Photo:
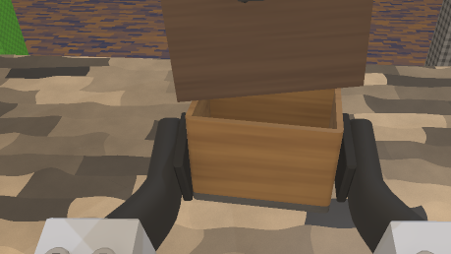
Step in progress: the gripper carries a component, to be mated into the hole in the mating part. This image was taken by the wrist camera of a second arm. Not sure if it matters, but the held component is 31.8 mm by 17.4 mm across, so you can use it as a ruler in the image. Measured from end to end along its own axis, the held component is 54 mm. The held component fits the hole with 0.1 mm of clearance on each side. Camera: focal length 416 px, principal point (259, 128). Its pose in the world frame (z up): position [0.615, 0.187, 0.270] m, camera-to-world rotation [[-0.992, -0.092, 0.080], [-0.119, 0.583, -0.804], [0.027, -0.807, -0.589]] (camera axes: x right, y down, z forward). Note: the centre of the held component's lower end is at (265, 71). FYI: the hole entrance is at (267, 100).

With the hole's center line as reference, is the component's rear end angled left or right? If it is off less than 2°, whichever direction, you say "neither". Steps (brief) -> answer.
Tip at (265, 71)
10 mm back along its center line: (263, 19)
If it were straight, that would be at (267, 20)
The difference has a component of 3.6 px left
At about 5.78 px/mm, that's 3.6 / 5.78 = 0.6 mm
Its rear end leans asin(0.6 / 10) = 3° that way, so its tip points right
Answer: left

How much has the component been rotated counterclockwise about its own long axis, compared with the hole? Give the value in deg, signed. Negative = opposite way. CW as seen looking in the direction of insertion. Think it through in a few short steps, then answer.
Across its tip, its midline runs from (179, 78) to (348, 64)
Matched to the hole, that would run from (182, 69) to (352, 73)
So it's rolled about 13° counterclockwise
Answer: +13

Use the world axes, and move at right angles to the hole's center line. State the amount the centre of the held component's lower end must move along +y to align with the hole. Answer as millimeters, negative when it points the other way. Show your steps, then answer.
Move right ≈ 0.7 mm, along [-1.00, -0.08, 0.00]
Move to the far side ≈ 14.0 mm, along [0.08, -1.00, 0.00]
y: 0.7 × -0.08 + 14.0 × -1.0 = -14.1 mm
Answer: -14.1

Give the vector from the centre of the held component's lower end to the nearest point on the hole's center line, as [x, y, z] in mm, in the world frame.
[0.5, -14.0, 0.1]

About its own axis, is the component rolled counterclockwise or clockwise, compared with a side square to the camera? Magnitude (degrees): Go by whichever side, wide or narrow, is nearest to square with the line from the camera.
counterclockwise, 7°

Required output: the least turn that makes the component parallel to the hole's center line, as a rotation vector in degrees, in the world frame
[-2, -4, 0]

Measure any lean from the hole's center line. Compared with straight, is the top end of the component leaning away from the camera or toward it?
Away

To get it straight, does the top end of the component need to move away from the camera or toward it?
Toward

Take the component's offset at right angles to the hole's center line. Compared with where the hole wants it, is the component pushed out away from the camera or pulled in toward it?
Pulled in

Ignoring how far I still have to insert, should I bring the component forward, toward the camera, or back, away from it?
I should bring it back.

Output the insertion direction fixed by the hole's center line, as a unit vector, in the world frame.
[0.00, 0.00, -1.00]

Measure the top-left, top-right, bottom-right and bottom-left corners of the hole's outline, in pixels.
(208, 76), (334, 87), (337, 129), (191, 115)

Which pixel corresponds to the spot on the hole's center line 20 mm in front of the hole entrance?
(271, 19)

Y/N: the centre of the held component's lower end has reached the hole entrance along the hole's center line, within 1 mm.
no

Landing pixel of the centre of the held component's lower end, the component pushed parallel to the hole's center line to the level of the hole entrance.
(262, 136)
